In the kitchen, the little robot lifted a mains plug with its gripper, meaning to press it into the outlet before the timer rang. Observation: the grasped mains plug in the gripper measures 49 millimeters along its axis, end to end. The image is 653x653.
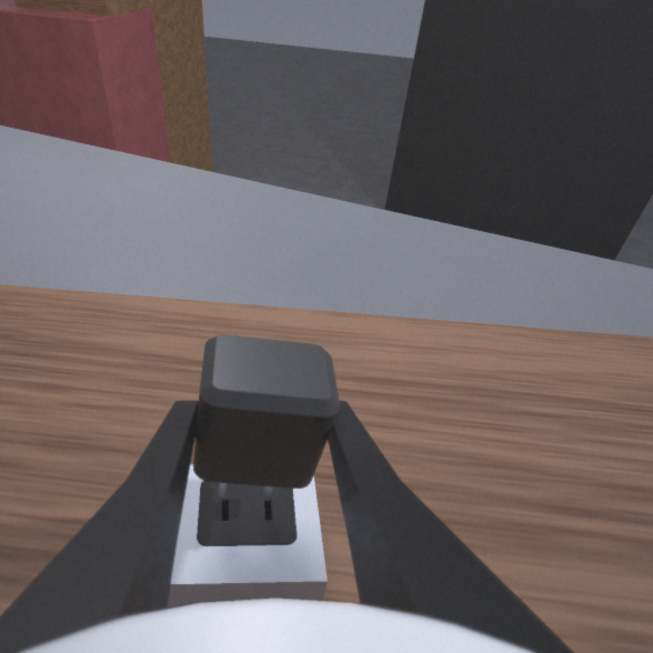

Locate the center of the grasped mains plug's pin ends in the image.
x=244, y=490
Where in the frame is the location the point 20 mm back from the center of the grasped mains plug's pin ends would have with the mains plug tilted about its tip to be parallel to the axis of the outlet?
x=242, y=446
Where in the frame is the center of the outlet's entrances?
x=246, y=509
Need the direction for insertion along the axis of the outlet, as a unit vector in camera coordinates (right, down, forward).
[0.00, 0.72, 0.69]
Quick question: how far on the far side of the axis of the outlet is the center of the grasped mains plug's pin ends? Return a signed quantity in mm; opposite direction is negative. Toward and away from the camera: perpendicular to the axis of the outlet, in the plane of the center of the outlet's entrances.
+0.9
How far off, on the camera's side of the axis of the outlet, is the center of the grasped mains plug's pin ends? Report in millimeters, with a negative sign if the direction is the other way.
-0.9
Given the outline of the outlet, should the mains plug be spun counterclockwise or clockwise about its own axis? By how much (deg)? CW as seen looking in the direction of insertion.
1 deg counterclockwise
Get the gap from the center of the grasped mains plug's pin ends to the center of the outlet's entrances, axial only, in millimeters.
9.0
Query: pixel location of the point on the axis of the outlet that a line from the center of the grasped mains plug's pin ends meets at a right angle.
x=246, y=492
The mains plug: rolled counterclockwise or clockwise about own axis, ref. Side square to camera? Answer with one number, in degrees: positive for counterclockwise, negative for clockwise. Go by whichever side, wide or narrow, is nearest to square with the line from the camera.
+10
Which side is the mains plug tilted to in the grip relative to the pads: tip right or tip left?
Left
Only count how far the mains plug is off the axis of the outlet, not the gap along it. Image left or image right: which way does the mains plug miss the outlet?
Image left
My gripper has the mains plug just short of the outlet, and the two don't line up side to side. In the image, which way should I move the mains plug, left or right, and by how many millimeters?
Right, 0.6 mm
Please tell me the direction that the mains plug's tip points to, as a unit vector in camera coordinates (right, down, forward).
[-0.14, 0.72, 0.68]
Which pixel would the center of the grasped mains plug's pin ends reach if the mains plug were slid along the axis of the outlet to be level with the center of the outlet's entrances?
x=244, y=506
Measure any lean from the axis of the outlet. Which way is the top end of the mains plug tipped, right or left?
It's tipped right.
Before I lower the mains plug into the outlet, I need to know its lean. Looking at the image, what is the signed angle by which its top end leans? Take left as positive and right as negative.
-8°
